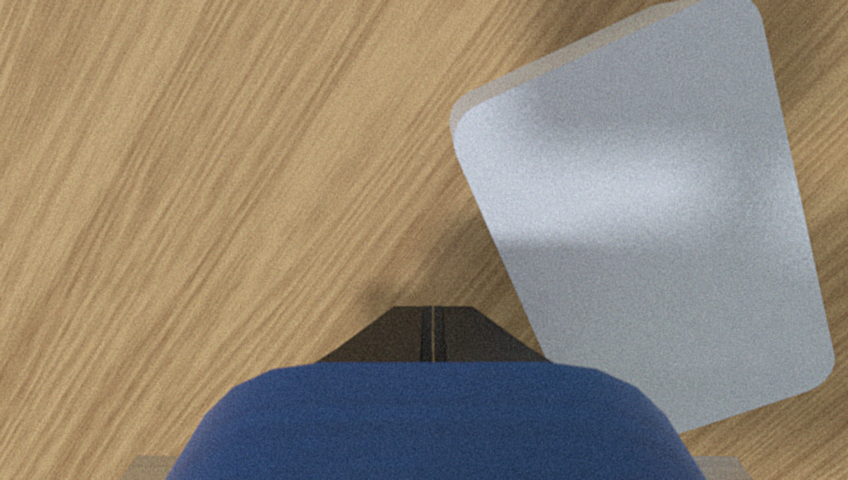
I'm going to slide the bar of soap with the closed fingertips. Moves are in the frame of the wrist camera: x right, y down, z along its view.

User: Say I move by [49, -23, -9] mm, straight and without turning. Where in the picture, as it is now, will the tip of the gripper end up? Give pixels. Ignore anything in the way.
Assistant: [656, 235]

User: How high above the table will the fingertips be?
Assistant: 19 mm

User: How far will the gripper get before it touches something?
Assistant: About 9 mm

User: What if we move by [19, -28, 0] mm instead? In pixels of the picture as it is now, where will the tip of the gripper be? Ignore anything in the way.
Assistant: [515, 212]

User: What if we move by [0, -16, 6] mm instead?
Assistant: [432, 262]
